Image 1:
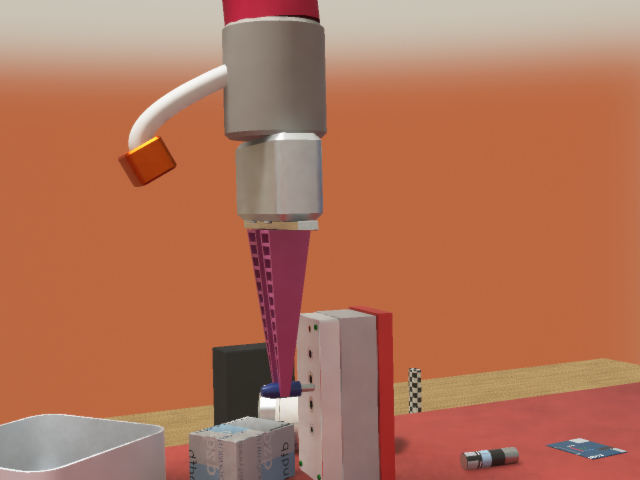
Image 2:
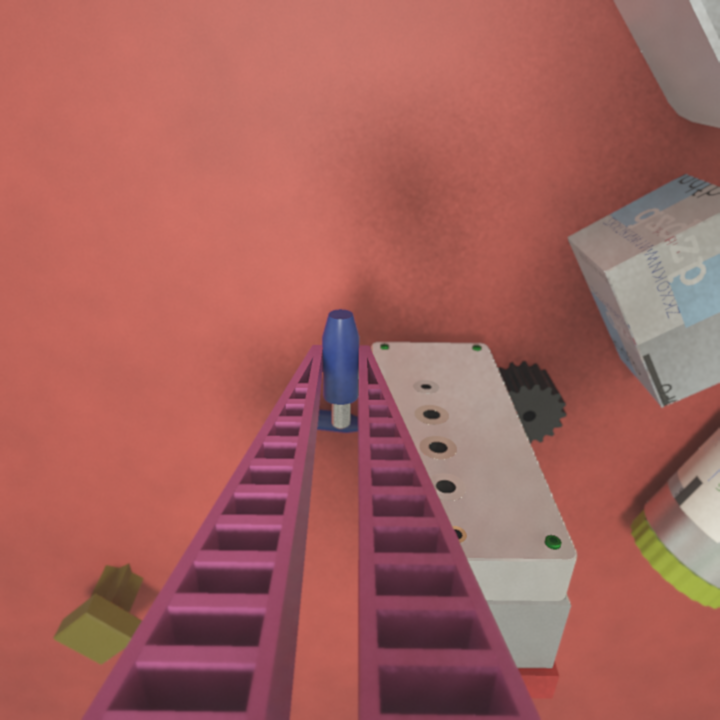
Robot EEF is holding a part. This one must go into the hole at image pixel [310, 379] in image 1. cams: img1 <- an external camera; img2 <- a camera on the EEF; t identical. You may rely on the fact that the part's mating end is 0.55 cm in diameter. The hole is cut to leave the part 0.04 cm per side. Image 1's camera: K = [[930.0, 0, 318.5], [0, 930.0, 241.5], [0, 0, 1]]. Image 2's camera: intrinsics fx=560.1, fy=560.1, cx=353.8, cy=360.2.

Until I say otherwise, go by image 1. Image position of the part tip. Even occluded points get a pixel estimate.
x=314, y=387
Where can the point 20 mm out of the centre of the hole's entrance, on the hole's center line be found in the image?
x=284, y=381
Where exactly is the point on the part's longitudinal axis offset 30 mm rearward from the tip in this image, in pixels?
x=272, y=391
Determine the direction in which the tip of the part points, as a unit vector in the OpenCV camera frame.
[0.94, -0.03, 0.35]
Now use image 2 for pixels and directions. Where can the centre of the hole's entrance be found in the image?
x=438, y=447
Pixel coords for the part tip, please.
x=340, y=424
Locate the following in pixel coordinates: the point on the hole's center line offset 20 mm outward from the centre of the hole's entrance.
x=443, y=394
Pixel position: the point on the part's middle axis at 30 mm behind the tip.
x=340, y=339
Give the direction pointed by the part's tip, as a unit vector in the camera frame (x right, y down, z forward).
[-0.01, 0.87, 0.49]
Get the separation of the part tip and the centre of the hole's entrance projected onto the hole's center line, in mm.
9 mm
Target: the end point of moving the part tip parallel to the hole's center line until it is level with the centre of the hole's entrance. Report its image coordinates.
x=340, y=447
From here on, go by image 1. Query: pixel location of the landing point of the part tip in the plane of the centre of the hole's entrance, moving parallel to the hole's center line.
x=326, y=386
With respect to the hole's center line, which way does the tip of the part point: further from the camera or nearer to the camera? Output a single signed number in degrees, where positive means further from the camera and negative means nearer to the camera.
0
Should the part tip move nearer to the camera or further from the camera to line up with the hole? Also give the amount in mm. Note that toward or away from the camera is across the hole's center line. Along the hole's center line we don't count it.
Further, 31 mm
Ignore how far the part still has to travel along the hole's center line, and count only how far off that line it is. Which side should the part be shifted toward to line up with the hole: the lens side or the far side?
the far side
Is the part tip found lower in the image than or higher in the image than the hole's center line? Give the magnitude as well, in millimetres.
Lower, 6 mm
